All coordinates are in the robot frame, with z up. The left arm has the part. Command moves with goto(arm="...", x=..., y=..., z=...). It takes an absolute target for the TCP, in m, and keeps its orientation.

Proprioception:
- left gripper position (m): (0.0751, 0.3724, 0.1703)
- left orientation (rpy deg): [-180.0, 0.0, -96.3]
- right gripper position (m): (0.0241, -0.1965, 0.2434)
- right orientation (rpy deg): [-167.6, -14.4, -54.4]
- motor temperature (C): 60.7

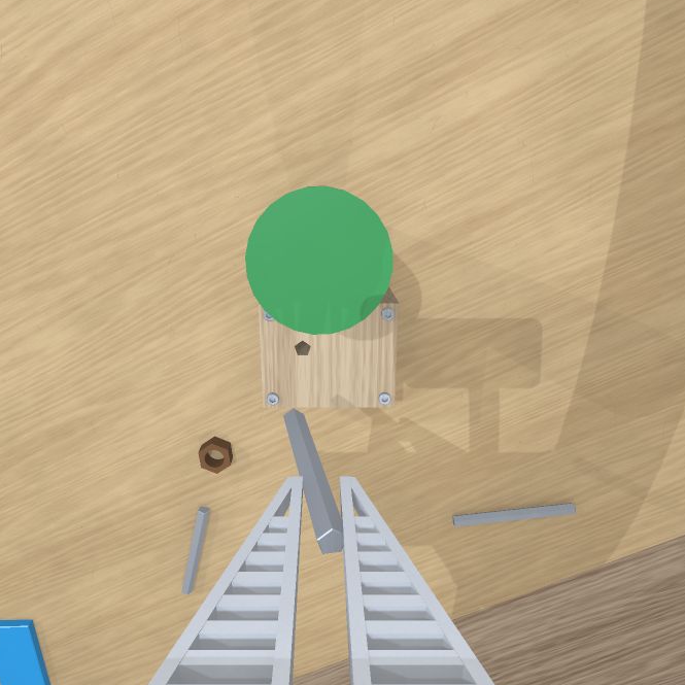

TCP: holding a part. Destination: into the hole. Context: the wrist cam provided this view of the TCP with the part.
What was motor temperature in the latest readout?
60.7 C
